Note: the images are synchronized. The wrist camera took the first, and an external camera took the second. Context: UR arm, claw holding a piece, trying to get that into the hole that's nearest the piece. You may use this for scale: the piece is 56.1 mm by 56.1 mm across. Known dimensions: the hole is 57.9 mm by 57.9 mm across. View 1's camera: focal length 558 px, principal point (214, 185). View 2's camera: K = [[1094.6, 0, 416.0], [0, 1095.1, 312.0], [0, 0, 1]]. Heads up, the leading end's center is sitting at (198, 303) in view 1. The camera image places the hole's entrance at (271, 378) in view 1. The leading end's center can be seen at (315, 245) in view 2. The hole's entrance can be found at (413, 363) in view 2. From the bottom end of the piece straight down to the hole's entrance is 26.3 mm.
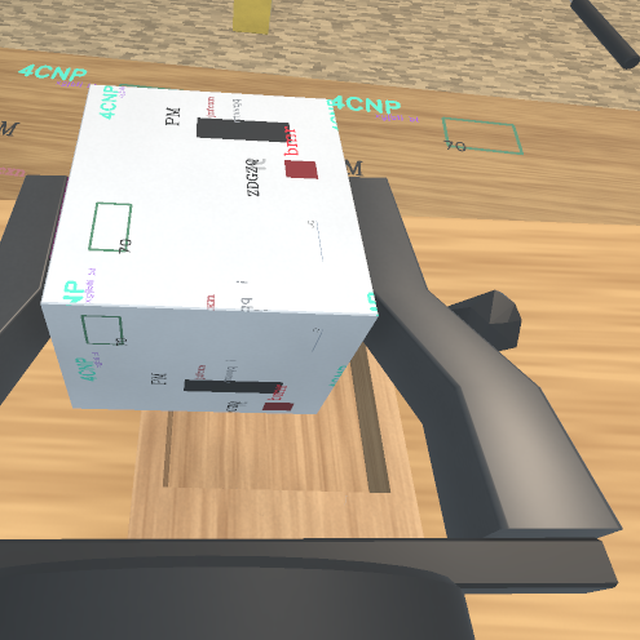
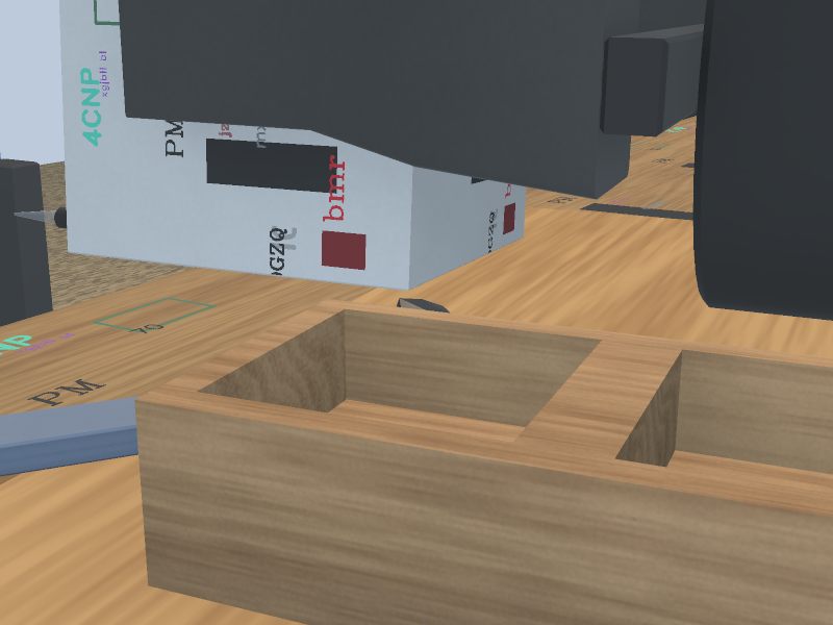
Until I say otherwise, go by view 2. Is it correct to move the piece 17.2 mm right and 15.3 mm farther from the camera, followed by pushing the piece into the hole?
No. Swing the piece's back end 2.0 deg left and 3.3 deg closer to the camera, pivoting on its leading end. Then make that move, and slide it straight in.
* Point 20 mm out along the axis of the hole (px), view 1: (278, 347)
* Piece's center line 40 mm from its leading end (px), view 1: (209, 208)
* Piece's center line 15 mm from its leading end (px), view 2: (316, 154)
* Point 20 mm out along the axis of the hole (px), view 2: (413, 260)
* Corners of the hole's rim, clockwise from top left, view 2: (196, 391), (344, 309), (602, 339), (512, 442)
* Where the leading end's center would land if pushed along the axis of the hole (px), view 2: (318, 393)
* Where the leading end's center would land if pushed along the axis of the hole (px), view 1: (198, 347)
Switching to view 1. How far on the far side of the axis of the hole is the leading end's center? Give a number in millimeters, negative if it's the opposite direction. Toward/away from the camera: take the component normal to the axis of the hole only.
6.8
